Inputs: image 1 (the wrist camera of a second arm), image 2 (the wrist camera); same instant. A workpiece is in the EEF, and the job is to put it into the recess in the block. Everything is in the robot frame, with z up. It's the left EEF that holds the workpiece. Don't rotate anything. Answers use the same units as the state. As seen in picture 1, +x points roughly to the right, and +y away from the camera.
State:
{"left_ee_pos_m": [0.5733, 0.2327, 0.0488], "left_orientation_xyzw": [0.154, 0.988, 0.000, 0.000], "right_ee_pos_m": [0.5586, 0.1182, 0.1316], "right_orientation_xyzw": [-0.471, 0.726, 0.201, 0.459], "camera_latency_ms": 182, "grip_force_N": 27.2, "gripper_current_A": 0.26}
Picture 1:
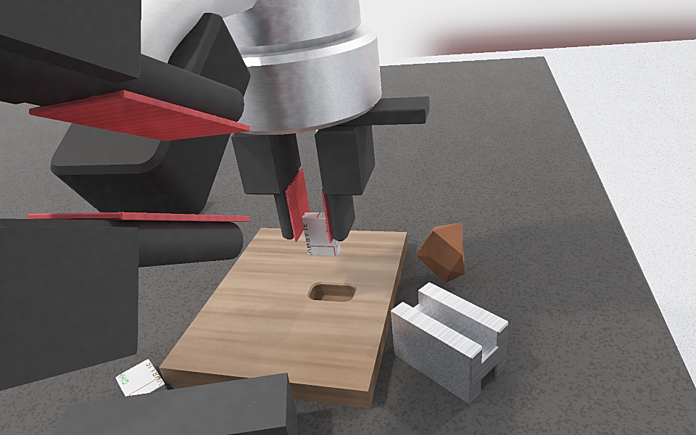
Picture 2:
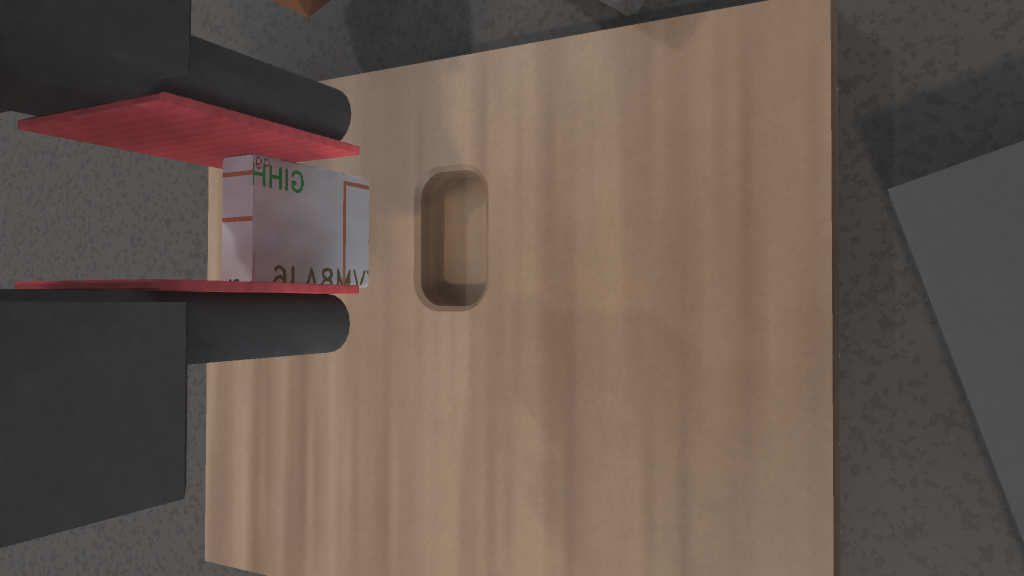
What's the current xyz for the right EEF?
[0.5586, 0.1182, 0.1316]

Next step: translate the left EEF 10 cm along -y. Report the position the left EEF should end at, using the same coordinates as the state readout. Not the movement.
[0.5733, 0.1327, 0.0488]

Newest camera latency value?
182 ms

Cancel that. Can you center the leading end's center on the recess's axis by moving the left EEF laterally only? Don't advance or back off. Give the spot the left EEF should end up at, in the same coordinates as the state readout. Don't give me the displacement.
[0.5741, 0.2313, 0.0488]
